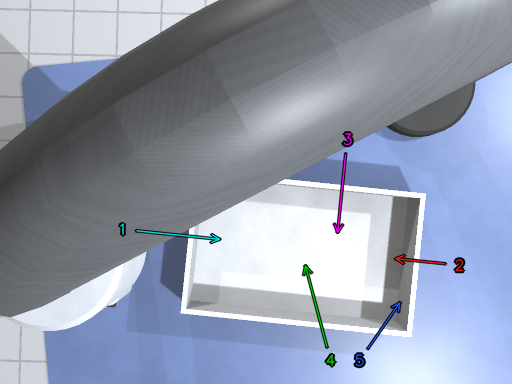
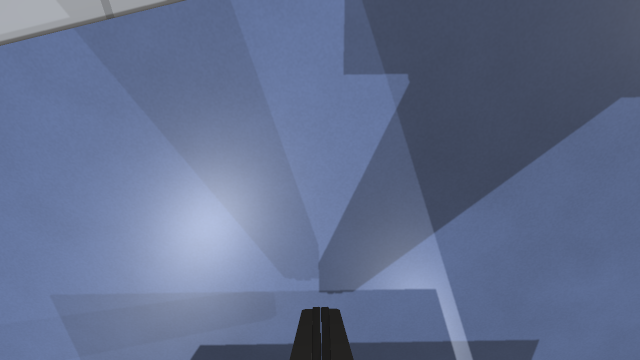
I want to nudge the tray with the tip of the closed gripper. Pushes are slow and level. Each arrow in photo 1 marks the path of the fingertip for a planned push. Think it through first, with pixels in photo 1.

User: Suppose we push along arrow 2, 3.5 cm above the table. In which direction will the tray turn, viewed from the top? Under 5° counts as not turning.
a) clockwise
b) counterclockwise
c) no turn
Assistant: Center of mass: (300, 250)
Path: (445, 263) to (395, 258)
Looking along the push, its line passes 0.3 cm right of the center of mass.
That leaves almost no lever to turn it.
Answer: c
